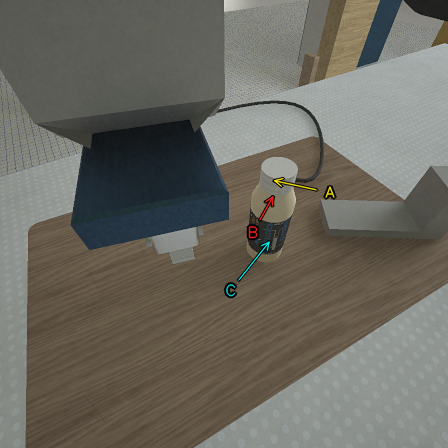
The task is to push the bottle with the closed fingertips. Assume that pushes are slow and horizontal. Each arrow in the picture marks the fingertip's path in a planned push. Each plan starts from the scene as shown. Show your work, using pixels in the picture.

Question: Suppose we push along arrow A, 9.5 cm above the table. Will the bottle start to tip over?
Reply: Center of mass: (269, 218)
Path: (316, 189) to (274, 180)
The push is 9.5 cm up, and the edge of the base is 1.9 cm past the center of mass.
Tipping takes table friction over about 0.2, and most tables have more.
Answer: Yes

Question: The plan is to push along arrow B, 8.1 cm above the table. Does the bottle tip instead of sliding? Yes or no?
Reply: Center of mass: (269, 218)
Path: (259, 220) to (272, 196)
The push is 8.1 cm up, and the edge of the base is 1.9 cm past the center of mass.
Tipping takes table friction over about 0.2, and most tables have more.
Answer: Yes
